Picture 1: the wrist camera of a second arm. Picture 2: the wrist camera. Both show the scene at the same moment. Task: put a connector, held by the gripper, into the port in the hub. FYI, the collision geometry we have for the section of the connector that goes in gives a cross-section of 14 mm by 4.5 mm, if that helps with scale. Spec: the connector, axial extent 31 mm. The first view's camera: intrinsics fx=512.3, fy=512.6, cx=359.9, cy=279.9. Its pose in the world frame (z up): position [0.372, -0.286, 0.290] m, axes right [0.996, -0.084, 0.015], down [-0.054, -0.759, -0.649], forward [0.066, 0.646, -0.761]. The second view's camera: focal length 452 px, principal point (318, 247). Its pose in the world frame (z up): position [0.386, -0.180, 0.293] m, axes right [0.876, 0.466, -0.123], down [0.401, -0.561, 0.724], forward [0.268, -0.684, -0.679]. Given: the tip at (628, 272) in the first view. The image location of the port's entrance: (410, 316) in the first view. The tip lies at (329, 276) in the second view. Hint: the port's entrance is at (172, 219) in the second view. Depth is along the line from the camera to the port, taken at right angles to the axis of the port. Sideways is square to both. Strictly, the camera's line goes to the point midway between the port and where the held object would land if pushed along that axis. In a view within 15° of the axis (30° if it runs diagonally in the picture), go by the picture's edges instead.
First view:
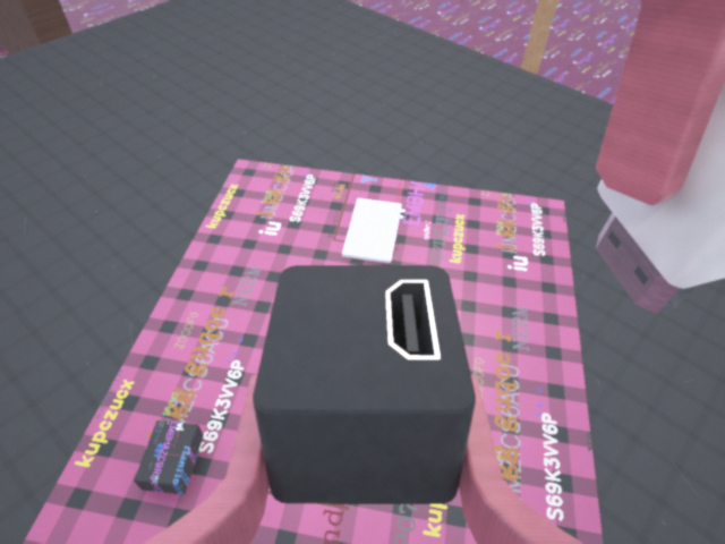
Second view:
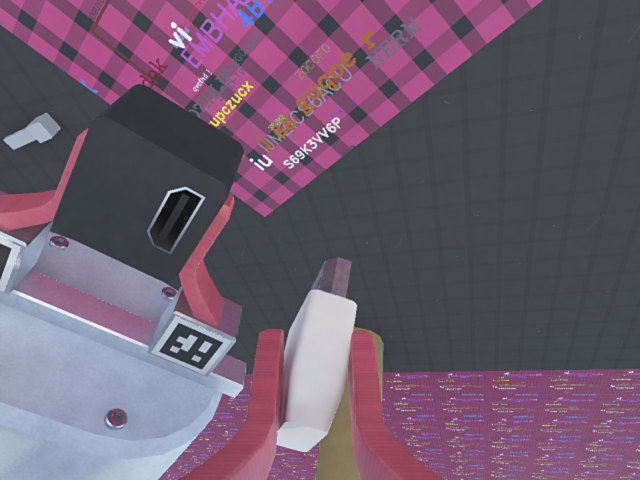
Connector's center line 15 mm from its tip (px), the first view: (684, 195)

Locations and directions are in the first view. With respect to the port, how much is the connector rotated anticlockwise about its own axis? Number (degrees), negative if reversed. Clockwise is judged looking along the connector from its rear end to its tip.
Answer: 16.7

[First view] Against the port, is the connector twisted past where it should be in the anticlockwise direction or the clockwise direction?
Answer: anticlockwise

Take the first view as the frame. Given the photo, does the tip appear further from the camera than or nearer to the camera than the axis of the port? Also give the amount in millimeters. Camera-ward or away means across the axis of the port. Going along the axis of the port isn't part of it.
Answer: Further, 17.5 mm

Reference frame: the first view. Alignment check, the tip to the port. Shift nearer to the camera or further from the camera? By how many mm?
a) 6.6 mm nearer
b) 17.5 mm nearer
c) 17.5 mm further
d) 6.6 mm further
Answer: b
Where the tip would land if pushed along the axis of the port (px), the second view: (329, 269)
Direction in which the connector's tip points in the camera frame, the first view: [-0.01, 0.58, 0.81]
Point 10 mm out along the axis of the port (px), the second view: (155, 251)
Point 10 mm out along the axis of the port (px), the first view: (414, 252)

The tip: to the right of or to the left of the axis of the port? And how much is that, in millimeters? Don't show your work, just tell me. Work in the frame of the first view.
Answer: Right, 26.0 mm
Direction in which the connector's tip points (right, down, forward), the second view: [0.18, -0.76, 0.62]

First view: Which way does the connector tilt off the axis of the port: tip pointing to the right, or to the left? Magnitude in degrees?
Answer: Left, 6.9 degrees
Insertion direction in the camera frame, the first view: [0.00, 0.80, 0.60]
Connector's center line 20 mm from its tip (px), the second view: (310, 372)

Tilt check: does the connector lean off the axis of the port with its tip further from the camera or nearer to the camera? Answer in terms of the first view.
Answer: Further

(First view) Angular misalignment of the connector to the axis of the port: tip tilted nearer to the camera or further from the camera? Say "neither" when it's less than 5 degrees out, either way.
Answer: Further
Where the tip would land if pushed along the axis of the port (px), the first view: (623, 284)
